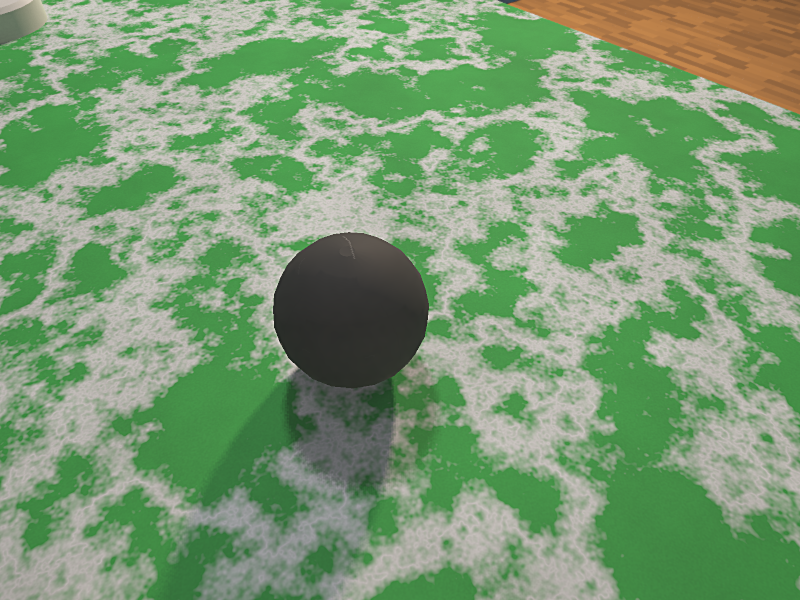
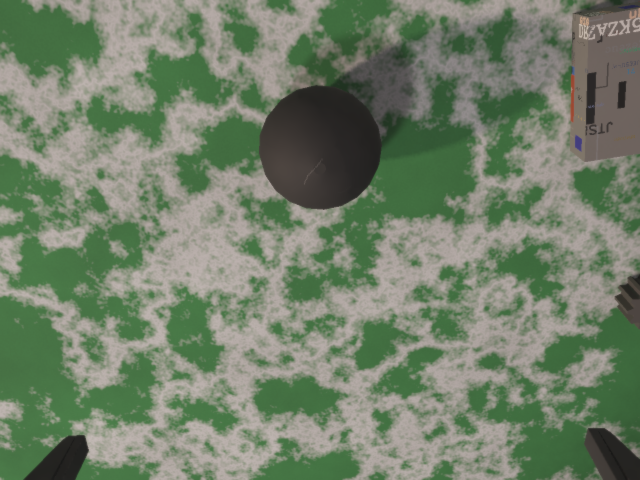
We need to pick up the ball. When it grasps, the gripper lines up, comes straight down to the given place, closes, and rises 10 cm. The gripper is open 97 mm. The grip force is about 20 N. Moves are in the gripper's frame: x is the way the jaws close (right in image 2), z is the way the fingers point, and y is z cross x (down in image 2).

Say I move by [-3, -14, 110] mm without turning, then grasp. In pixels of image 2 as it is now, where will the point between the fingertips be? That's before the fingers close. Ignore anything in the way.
[322, 177]

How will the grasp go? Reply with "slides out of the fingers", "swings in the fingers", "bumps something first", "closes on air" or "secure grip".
closes on air
